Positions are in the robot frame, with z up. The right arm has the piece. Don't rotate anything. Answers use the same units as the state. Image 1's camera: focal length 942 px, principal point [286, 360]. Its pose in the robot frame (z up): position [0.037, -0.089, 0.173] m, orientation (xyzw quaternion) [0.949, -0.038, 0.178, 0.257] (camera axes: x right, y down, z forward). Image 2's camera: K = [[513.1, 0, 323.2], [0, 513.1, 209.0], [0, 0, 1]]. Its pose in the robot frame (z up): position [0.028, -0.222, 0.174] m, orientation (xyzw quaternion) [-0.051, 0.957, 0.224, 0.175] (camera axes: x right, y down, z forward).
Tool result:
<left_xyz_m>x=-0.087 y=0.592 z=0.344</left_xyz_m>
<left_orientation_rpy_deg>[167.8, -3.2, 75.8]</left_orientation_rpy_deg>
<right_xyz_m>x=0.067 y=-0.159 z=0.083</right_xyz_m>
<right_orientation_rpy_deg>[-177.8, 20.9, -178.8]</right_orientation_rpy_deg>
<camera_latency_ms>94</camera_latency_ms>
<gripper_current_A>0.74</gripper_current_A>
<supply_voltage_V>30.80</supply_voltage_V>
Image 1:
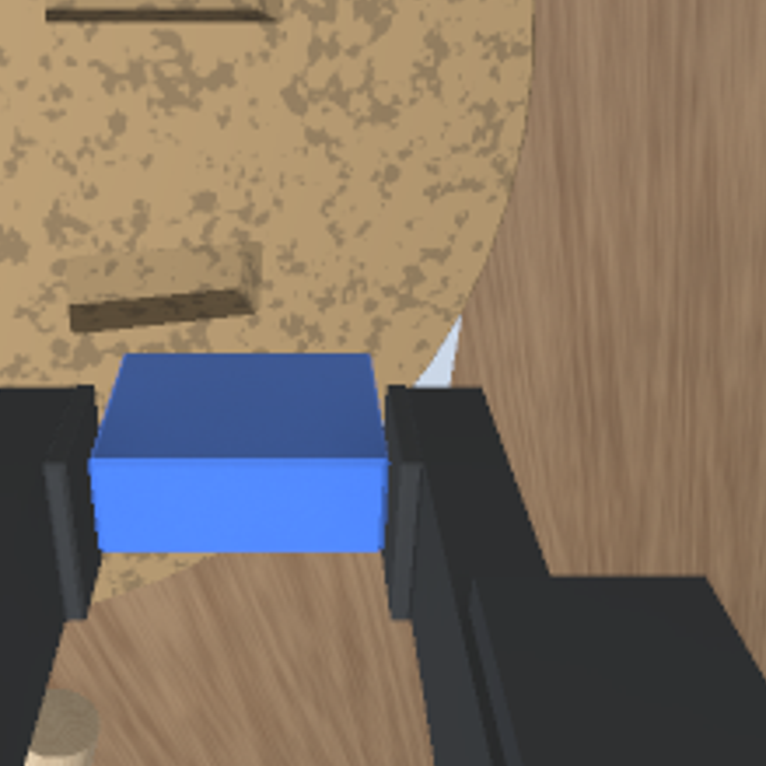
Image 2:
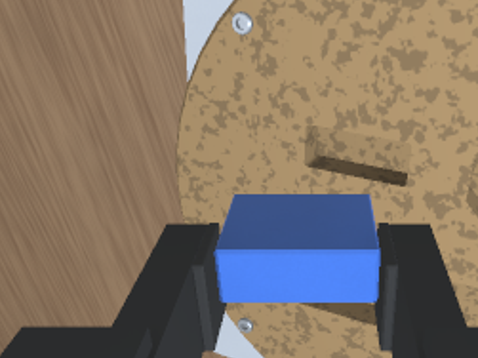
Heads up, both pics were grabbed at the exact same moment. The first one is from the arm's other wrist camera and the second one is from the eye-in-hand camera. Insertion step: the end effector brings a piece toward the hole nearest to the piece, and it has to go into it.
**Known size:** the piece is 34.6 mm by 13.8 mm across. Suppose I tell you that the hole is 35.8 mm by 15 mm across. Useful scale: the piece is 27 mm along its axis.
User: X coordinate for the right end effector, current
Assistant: 0.067 m
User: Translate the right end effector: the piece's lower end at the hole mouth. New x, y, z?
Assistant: x=0.066 y=-0.161 z=0.041
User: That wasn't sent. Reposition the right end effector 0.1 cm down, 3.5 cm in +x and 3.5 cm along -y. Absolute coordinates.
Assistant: x=0.102 y=-0.194 z=0.082
